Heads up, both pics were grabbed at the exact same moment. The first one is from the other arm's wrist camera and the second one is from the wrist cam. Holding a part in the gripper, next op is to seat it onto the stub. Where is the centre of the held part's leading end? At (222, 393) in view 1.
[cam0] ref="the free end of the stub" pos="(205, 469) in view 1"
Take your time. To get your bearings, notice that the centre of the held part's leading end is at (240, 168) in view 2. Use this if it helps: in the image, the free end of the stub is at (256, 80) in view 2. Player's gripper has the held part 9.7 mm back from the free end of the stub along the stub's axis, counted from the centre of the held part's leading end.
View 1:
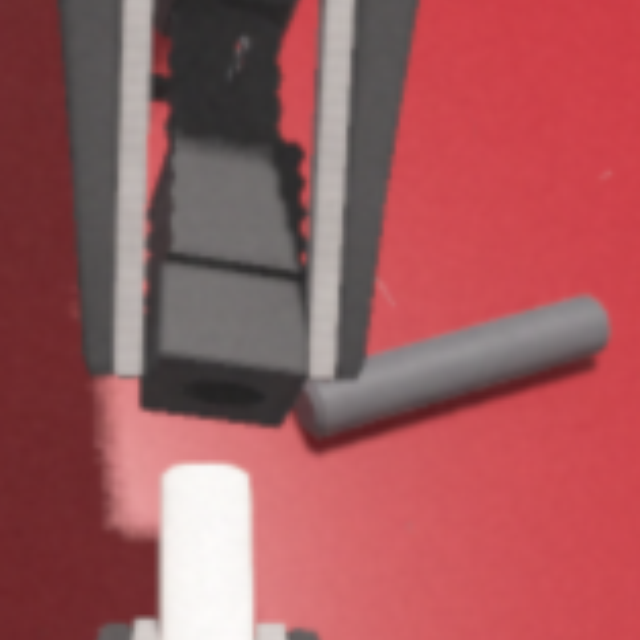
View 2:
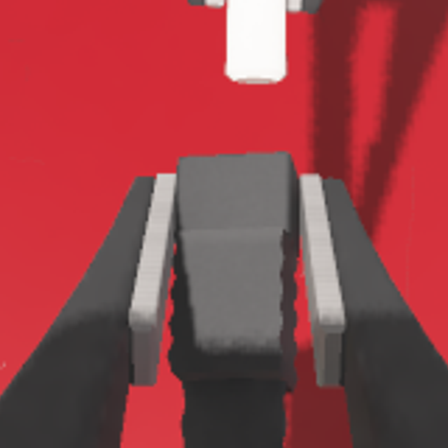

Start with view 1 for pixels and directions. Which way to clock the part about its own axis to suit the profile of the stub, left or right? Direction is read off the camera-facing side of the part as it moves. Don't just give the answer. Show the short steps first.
Across its leading end, its midline runs from (147, 383) to (296, 403)
Matched to the stub, that would run from (145, 391) to (299, 395)
So it's rolled about 11° right
Answer: left
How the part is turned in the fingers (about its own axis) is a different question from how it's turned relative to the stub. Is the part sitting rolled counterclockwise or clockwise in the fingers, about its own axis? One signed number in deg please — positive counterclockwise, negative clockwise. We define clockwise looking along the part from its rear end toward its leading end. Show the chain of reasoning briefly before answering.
Across its leading end, its midline runs from (147, 383) to (296, 403)
Square in the fingers, that would run from (145, 391) to (299, 395)
So it's rolled about 11° counterclockwise
Answer: +11
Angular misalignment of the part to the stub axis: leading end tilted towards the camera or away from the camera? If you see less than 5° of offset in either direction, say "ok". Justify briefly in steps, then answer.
Leading end at (222, 393)
30 mm back along its center line: (224, 132)
If it were straight, that would be at (219, 132)
The difference has a component of 0.2 px away from the camera
At about 7.13 px/mm, that's 0.2 / 7.13 = 0.0 mm
Its rear end leans asin(0.0 / 30) = 0° that way
Answer: ok
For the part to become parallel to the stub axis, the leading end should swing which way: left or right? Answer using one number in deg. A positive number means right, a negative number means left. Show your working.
Leading end at (222, 393)
30 mm back along its center line: (224, 132)
If it were straight, that would be at (219, 132)
The difference has a component of 4.9 px right
At about 10.63 px/mm, that's 4.9 / 10.63 = 0.5 mm
Its rear end leans asin(0.5 / 30) = 1° that way, so its leading end points left
Answer: +1
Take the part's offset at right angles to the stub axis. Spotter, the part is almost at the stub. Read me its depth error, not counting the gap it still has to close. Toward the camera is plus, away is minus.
-3.5 mm
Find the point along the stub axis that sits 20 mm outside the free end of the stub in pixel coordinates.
(203, 272)
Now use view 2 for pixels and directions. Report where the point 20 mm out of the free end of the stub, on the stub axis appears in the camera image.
(254, 243)
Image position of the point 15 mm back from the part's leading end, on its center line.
(236, 293)
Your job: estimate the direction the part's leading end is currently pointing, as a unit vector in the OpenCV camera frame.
[0.00, -0.93, 0.37]
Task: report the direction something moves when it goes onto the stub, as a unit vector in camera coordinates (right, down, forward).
[-0.01, -0.93, 0.36]
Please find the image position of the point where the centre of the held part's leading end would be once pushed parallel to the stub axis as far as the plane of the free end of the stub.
(241, 93)
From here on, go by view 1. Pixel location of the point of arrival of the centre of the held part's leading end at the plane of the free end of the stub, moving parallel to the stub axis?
(224, 491)
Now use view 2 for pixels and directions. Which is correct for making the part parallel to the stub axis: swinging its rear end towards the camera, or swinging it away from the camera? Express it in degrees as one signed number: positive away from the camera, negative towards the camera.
0
